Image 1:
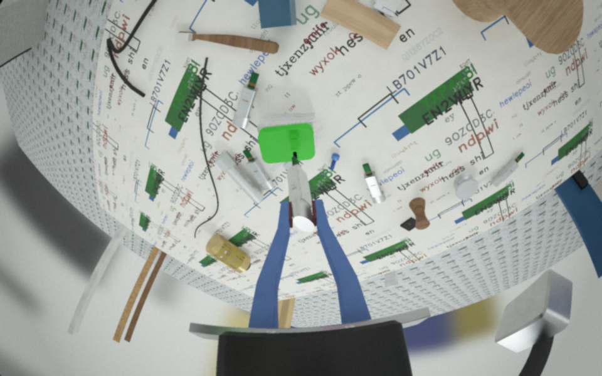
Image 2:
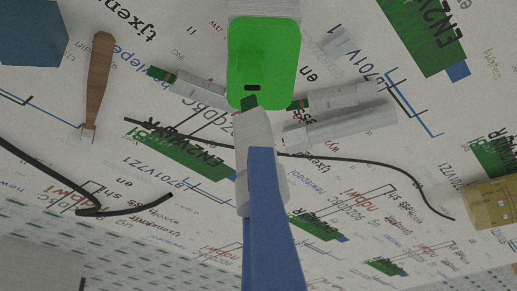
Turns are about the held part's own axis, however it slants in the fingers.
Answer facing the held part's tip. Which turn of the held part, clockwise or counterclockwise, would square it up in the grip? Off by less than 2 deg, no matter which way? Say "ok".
Counterclockwise

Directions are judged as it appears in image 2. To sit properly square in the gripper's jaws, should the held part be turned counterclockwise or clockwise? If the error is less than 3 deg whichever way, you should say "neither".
Clockwise

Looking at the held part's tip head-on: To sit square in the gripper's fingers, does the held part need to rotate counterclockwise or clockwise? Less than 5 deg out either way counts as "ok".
Counterclockwise

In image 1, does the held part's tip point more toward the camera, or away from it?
Away
